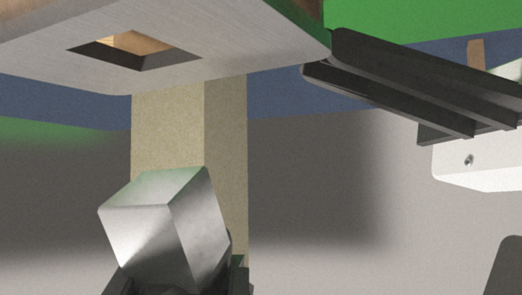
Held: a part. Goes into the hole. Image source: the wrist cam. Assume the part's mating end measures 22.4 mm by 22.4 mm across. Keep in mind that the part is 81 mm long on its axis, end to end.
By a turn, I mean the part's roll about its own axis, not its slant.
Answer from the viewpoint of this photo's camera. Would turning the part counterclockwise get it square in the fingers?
Yes
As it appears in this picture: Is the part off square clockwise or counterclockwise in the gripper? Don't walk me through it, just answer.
Clockwise
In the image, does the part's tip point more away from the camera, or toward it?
Toward
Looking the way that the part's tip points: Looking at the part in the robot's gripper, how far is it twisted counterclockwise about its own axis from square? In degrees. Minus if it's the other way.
19
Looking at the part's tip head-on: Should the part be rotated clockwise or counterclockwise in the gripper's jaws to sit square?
Counterclockwise
